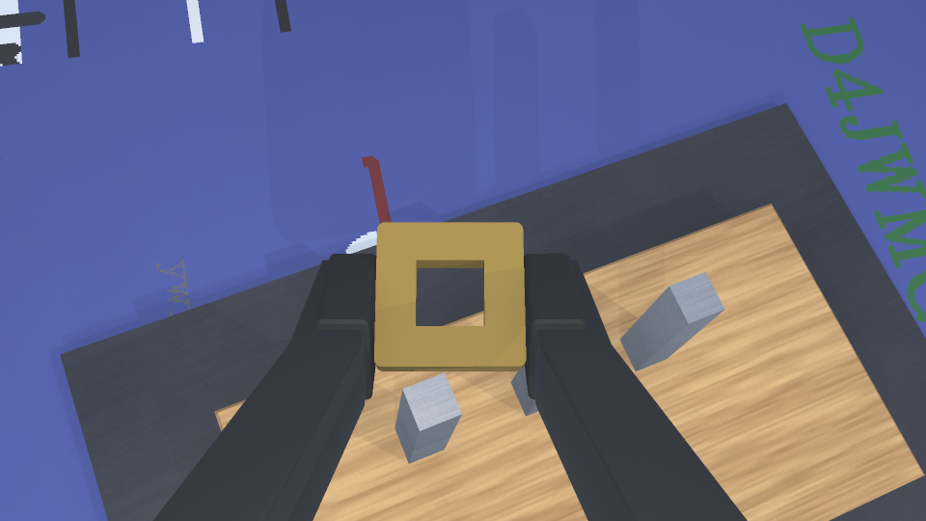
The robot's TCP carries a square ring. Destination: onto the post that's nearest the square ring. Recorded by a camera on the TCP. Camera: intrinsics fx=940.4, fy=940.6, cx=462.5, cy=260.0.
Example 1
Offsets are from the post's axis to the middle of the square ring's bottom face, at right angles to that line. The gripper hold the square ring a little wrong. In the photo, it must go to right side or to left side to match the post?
Right side
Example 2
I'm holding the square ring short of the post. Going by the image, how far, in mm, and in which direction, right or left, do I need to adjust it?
1.5 mm, right
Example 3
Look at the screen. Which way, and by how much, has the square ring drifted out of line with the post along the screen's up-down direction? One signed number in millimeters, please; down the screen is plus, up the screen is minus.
-4.1 mm
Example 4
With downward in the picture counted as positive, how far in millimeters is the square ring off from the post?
-4.1 mm
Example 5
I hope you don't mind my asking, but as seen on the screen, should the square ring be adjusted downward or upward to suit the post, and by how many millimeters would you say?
Downward, 4.1 mm
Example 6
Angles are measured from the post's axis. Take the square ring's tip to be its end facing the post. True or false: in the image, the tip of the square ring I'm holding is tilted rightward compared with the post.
True
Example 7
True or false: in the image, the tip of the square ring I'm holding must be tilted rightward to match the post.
False
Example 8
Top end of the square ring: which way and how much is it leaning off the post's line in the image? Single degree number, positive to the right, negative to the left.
-5°
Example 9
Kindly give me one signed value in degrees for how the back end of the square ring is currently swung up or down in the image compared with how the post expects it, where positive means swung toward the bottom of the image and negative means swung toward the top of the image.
+4°
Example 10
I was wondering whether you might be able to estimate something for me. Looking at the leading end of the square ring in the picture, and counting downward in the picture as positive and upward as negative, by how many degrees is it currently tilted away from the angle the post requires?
-4°
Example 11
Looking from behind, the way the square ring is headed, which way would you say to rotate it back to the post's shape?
Counterclockwise.
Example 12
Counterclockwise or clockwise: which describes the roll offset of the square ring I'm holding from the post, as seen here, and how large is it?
Clockwise, 22°.
